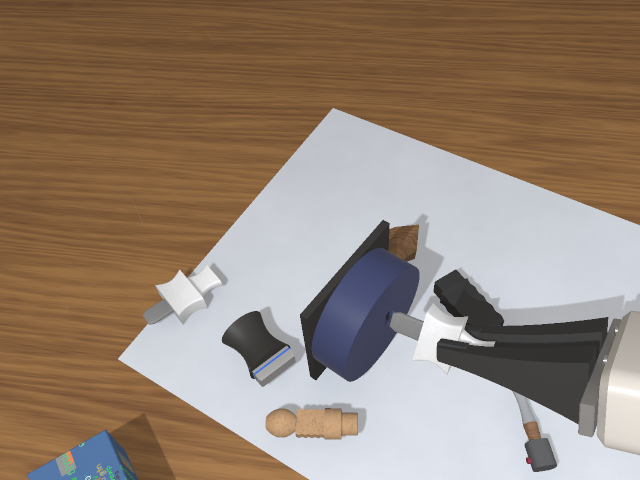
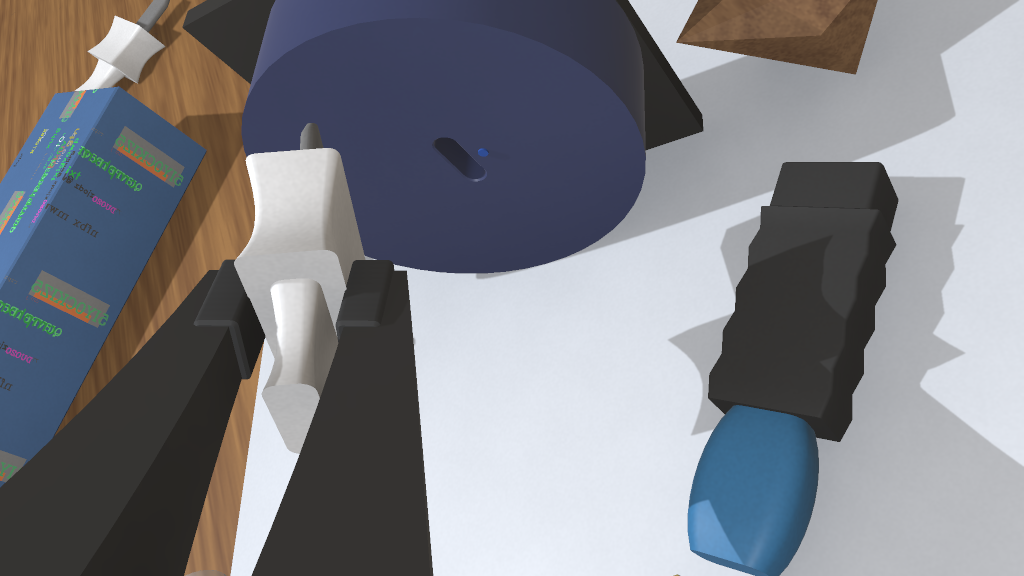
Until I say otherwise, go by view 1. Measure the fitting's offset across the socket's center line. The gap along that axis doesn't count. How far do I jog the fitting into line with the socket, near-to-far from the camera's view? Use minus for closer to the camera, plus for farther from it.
+29 mm
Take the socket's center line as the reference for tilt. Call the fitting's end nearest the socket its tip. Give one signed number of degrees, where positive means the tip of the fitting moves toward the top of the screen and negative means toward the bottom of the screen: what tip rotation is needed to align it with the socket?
10
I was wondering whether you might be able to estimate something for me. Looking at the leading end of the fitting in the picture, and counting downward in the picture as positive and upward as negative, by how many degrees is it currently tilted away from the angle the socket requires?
+10°
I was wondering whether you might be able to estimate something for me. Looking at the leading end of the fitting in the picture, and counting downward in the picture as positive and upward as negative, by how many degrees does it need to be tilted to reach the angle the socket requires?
-10°
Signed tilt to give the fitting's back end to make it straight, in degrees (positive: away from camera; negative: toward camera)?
-4°
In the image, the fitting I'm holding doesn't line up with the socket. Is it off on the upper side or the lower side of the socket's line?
upper
